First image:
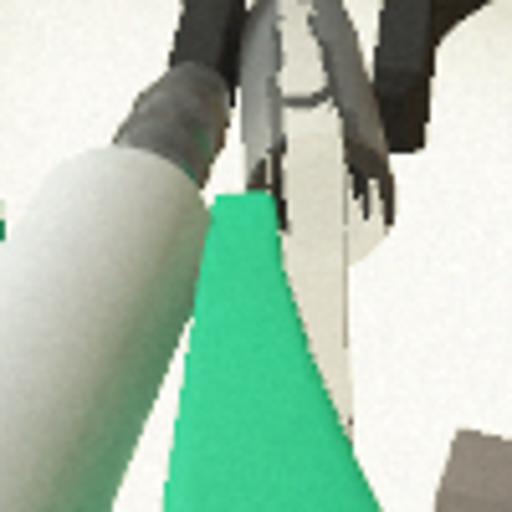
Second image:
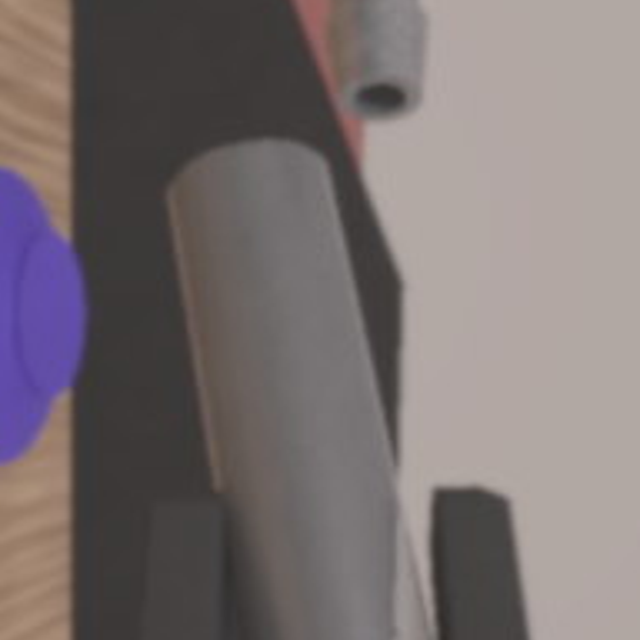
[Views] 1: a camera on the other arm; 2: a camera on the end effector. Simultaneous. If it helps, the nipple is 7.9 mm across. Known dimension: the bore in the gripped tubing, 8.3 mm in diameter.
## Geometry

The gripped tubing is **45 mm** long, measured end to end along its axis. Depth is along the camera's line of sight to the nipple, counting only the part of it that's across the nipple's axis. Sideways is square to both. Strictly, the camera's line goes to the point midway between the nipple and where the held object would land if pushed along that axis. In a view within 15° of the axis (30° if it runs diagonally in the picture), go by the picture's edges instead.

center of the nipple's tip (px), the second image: (380, 99)
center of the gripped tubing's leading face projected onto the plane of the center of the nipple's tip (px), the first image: (320, 207)
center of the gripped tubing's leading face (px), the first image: (321, 202)
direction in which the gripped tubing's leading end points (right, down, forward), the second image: [-0.17, -0.88, 0.44]
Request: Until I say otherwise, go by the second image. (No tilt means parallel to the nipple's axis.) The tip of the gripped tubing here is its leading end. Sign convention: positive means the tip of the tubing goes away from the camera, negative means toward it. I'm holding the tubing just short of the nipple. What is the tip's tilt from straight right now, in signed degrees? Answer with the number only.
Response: -2
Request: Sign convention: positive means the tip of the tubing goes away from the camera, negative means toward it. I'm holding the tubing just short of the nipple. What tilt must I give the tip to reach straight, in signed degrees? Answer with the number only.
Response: 2
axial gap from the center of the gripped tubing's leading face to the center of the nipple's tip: 1.2 mm
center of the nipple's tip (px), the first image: (192, 98)
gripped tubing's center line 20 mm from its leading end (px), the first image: (310, 126)
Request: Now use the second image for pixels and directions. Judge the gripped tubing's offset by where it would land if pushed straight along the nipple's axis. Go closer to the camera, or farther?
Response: Closer.
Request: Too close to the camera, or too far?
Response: Too far.
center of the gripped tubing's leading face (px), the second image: (246, 180)
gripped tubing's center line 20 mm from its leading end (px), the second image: (293, 421)
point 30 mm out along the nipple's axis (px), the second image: (401, 501)
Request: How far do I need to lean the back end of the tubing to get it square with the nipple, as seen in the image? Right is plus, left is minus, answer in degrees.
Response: -10°
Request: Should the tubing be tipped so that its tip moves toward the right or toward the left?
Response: Its tip should move toward the right.
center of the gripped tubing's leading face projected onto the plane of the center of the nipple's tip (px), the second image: (247, 167)
